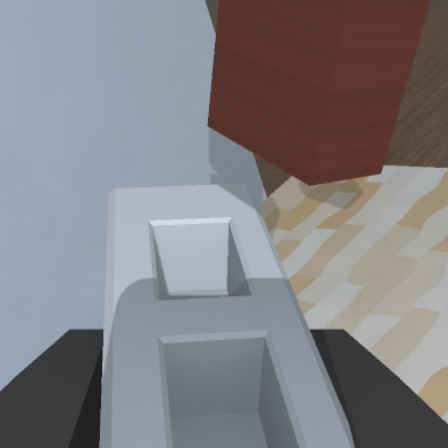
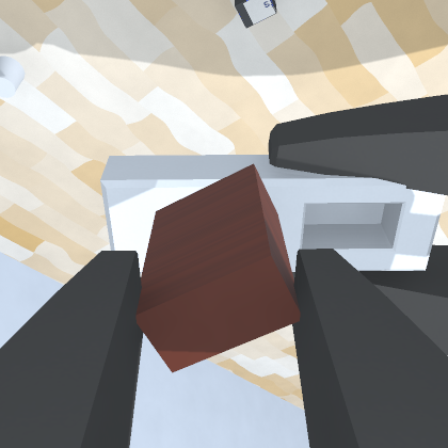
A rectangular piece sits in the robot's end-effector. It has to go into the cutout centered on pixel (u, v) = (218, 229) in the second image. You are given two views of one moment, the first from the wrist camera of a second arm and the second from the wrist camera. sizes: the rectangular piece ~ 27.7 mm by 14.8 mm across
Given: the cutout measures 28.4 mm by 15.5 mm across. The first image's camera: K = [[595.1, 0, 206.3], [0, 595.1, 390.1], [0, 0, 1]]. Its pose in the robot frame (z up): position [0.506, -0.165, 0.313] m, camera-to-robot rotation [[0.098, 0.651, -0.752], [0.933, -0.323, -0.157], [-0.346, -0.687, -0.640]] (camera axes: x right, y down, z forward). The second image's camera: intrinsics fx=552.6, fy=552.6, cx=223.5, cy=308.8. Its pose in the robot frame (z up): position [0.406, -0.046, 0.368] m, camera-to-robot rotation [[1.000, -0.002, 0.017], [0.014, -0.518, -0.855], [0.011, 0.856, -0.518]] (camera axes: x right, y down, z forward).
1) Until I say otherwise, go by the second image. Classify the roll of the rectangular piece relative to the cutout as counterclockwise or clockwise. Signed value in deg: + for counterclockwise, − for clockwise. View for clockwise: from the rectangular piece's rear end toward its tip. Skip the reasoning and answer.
26
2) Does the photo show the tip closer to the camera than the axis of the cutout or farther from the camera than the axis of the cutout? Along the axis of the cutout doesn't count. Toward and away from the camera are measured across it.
Closer
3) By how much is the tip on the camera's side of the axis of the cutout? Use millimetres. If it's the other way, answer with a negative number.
15.5
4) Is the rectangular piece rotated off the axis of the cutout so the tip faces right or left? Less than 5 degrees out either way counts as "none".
none
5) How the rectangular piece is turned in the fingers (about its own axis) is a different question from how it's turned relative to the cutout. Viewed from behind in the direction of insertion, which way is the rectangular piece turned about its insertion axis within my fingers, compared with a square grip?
Anticlockwise
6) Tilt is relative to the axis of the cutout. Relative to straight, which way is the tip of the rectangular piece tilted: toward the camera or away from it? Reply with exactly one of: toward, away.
away
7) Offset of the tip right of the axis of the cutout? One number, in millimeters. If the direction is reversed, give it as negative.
-0.4
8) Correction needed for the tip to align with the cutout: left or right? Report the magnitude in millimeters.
Right, 0.4 mm
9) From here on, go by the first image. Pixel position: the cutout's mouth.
(197, 254)
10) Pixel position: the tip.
(289, 148)
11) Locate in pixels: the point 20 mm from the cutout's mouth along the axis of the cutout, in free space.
(197, 141)
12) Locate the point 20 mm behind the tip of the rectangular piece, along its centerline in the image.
(315, 7)
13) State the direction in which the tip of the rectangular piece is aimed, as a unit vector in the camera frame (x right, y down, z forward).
[-0.10, 0.76, 0.64]
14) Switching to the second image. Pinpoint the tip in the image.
(217, 212)
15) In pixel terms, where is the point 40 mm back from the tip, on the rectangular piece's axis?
(218, 293)
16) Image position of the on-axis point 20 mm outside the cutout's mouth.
(219, 266)
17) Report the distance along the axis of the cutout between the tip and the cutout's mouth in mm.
18.2 mm
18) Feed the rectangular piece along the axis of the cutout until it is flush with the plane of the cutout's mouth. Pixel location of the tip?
(216, 181)
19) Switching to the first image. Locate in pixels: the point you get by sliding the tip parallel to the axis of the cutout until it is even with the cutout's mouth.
(280, 249)
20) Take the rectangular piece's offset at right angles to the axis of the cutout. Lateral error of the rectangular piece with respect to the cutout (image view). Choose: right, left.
Right
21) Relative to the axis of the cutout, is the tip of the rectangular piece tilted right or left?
Left
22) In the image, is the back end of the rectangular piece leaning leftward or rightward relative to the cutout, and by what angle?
Rightward, 5°
